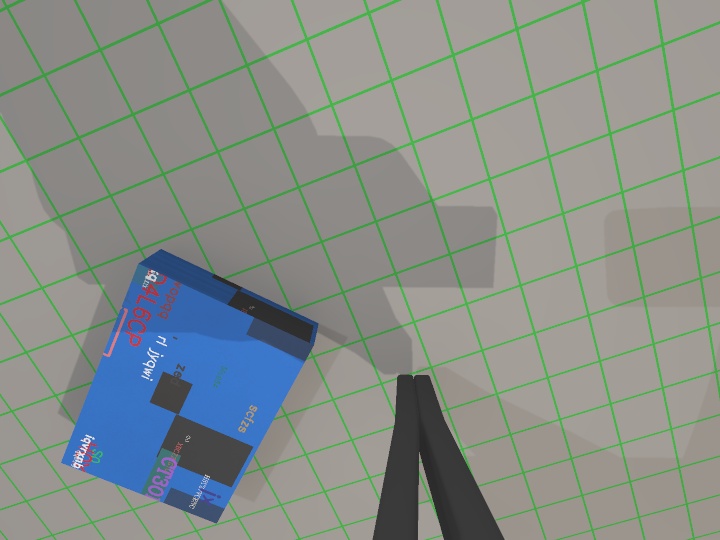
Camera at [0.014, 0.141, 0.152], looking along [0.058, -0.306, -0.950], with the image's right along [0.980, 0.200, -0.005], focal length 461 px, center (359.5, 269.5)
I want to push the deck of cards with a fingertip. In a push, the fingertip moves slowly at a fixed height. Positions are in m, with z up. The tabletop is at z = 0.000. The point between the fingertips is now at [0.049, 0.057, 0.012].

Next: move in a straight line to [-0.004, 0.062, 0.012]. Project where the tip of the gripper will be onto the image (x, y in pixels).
[264, 349]

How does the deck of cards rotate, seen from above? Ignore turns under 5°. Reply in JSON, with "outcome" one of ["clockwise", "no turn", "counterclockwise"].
{"outcome": "counterclockwise"}
